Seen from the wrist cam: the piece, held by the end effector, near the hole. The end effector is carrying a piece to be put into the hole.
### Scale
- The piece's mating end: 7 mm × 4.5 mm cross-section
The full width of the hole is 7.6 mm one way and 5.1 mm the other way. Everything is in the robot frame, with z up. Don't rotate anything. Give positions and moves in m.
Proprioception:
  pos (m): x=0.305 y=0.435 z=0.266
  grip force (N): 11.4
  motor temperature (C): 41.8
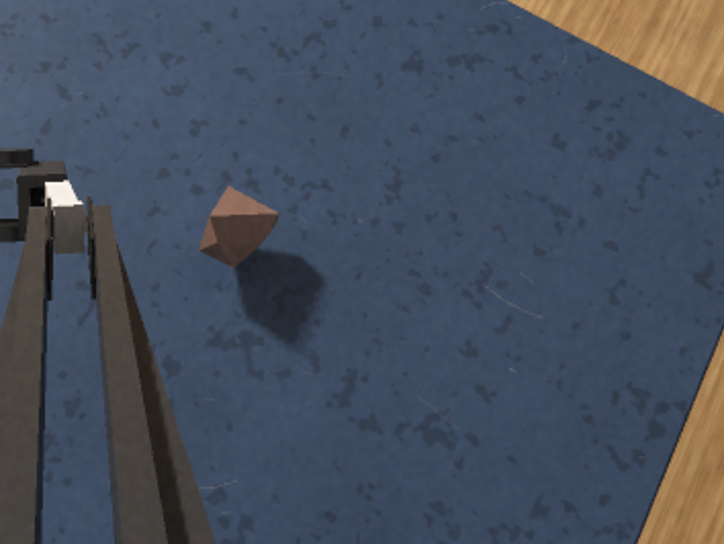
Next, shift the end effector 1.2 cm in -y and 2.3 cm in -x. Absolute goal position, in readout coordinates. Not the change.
x=0.282 y=0.423 z=0.266
